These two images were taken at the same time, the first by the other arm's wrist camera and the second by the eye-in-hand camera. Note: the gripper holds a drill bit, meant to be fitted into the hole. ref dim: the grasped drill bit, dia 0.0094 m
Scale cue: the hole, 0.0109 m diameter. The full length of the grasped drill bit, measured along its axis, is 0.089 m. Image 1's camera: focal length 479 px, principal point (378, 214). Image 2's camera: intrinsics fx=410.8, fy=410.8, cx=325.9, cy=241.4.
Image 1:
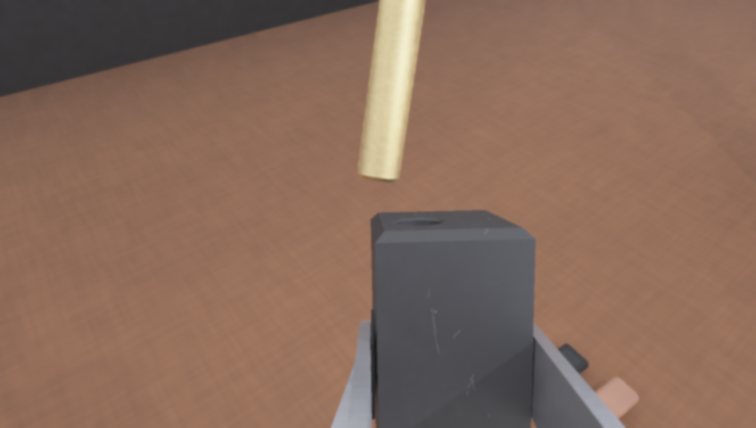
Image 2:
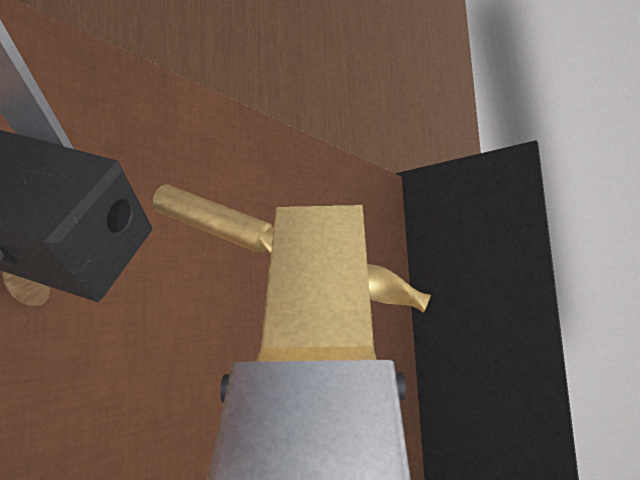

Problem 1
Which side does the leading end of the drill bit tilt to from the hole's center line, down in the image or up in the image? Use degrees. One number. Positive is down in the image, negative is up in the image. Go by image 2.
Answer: -6
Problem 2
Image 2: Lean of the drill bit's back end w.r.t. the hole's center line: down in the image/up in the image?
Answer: Down
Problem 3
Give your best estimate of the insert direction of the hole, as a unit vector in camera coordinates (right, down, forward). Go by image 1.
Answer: [0.02, 0.99, 0.13]
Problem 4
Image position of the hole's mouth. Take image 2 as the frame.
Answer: (120, 216)
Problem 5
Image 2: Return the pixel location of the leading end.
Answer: (161, 197)
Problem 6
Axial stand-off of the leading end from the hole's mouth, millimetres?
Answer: 10 mm
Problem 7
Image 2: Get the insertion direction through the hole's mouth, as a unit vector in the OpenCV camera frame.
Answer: [-0.95, -0.26, 0.16]
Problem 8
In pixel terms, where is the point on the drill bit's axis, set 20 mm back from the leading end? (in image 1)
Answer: (390, 87)
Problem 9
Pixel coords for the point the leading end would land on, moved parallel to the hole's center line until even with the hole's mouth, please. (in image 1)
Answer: (378, 224)
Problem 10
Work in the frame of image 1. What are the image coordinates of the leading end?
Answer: (377, 179)
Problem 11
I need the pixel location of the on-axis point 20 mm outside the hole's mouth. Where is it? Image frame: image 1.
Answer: (418, 133)
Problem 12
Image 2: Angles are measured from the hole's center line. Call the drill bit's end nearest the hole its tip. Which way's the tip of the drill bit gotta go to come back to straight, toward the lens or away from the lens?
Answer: Toward
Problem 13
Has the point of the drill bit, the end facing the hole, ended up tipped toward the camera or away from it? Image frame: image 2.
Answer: Away from it
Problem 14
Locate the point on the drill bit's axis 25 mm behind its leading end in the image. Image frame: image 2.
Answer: (225, 222)
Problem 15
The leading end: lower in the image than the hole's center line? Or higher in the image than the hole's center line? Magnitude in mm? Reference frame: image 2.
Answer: 9 mm higher
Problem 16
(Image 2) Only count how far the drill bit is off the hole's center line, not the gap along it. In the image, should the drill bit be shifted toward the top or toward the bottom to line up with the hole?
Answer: Toward the bottom
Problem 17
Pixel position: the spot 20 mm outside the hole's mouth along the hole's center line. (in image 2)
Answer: (176, 232)
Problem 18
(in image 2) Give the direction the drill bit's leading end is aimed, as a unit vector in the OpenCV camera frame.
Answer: [-0.89, -0.34, 0.29]
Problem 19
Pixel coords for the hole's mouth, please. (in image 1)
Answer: (418, 221)
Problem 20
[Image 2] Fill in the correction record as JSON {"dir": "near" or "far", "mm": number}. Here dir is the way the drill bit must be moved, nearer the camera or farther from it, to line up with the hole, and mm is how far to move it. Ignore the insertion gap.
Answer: {"dir": "near", "mm": 3}
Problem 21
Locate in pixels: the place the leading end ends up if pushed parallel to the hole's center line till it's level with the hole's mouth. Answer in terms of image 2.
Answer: (134, 190)
